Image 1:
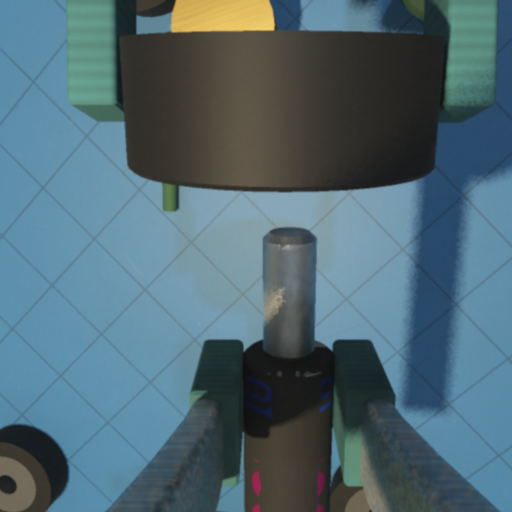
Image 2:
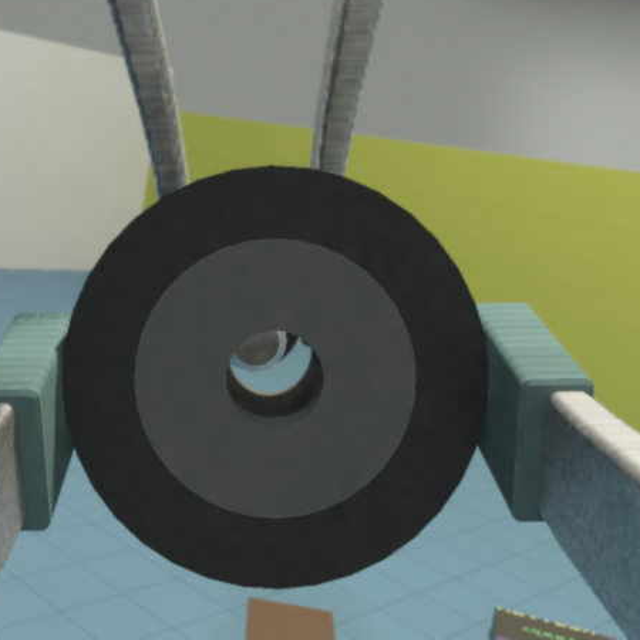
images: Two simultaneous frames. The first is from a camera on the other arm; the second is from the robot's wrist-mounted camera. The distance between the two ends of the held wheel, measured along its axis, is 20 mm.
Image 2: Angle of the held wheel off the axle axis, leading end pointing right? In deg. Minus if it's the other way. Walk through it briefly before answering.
Leading end at (269, 351)
10 mm back along its center line: (272, 364)
If it were straight, that would be at (272, 364)
The difference has a component of 0.2 px left
At about 8.01 px/mm, that's 0.2 / 8.01 = 0.0 mm
Its back end leans asin(0.0 / 10) = 0° that way
Final answer: 0
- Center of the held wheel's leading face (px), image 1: (280, 166)
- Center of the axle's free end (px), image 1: (289, 231)
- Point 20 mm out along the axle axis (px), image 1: (291, 110)
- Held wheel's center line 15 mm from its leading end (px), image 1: (281, 70)
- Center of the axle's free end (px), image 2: (255, 342)
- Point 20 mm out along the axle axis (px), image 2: (258, 366)
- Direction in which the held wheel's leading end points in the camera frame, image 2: [0.01, -0.04, 1.00]
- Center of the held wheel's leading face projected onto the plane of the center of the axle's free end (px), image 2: (266, 338)
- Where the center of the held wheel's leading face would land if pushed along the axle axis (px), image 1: (280, 232)
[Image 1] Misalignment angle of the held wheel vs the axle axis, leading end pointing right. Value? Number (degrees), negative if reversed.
0
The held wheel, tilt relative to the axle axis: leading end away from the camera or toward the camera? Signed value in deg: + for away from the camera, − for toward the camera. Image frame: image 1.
0
